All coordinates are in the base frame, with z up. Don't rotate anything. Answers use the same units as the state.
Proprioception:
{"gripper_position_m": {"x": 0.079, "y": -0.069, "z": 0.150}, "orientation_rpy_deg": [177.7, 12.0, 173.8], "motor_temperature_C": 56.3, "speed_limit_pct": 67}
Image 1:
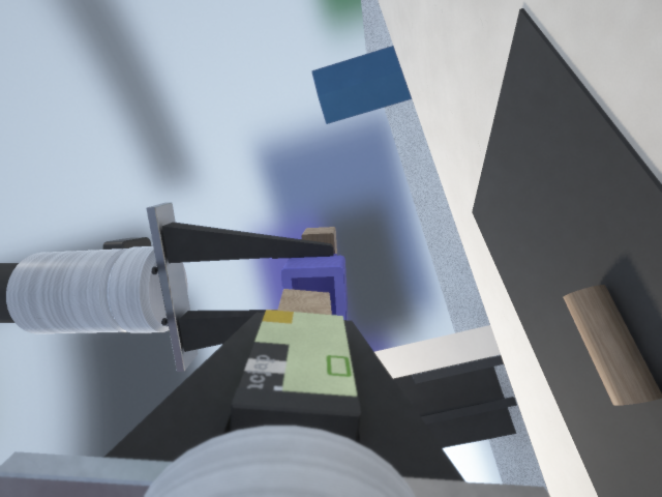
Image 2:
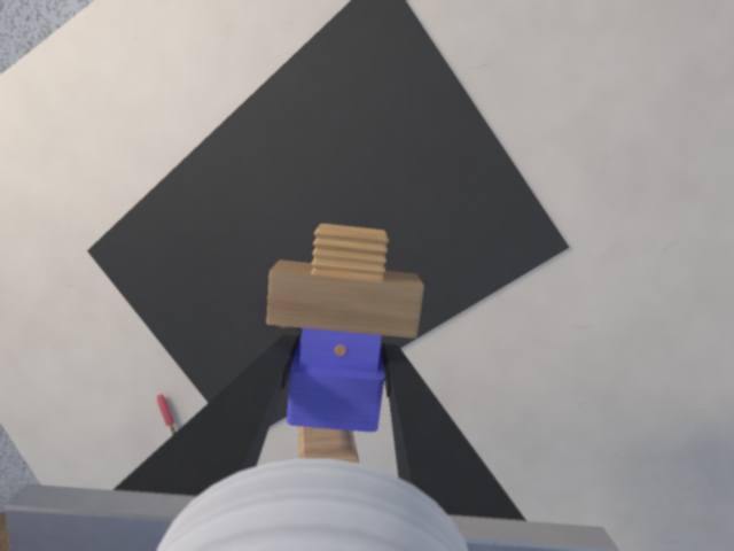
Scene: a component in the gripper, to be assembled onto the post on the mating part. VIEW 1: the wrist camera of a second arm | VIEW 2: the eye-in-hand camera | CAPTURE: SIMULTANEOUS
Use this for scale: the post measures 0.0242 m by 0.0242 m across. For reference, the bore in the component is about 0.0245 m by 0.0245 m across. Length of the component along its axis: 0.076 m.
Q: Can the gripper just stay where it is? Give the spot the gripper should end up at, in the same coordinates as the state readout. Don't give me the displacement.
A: {"x": 0.079, "y": -0.069, "z": 0.150}
